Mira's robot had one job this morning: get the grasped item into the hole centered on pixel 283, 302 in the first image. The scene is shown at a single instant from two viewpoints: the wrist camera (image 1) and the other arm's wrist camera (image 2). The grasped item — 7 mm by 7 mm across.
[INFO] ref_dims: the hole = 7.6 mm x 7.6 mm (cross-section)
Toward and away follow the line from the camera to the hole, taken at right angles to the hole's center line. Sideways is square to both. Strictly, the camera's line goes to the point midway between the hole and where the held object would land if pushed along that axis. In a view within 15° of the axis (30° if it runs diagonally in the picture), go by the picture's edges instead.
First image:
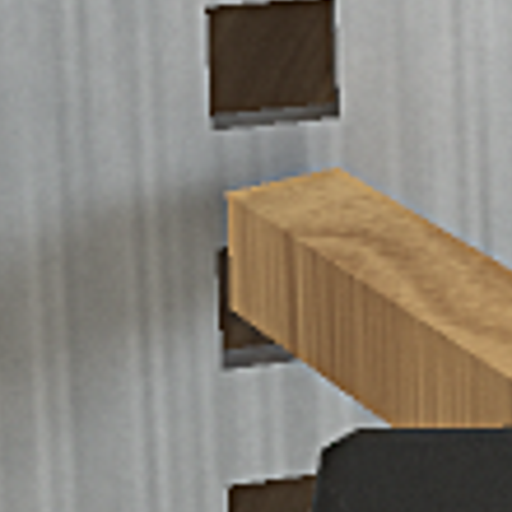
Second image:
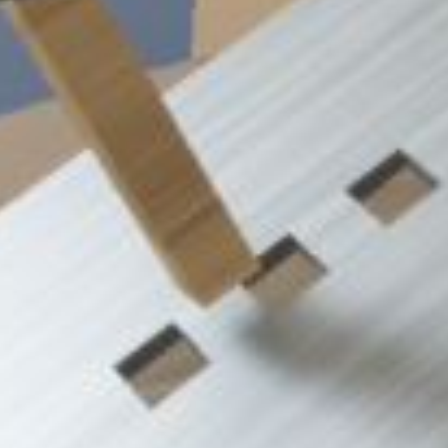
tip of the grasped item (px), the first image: (285, 237)
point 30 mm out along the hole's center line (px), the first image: (334, 510)
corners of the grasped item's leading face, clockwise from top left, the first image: (226, 192), (337, 167), (341, 281), (231, 309)
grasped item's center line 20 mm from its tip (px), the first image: (447, 344)
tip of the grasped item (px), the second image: (219, 278)
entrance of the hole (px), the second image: (280, 273)
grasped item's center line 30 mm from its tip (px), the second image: (69, 31)
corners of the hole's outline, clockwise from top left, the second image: (230, 276), (288, 231), (330, 271), (271, 317)
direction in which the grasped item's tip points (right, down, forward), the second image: [0.39, 0.79, 0.47]
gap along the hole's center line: 5.2 mm
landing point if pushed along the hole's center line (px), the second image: (235, 309)
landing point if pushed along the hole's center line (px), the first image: (277, 209)

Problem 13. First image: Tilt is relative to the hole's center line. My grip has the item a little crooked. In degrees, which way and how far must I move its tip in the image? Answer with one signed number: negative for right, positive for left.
-19.4°

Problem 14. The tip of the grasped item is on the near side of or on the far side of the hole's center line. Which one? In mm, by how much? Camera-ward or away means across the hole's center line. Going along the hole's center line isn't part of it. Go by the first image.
near side, 5.7 mm

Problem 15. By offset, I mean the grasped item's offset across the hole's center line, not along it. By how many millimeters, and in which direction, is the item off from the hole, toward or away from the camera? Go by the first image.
5.7 mm toward the camera

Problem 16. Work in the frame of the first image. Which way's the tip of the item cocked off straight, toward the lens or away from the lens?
Toward

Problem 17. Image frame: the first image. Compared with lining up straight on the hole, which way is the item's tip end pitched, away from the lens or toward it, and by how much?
Toward the lens, 4.9°
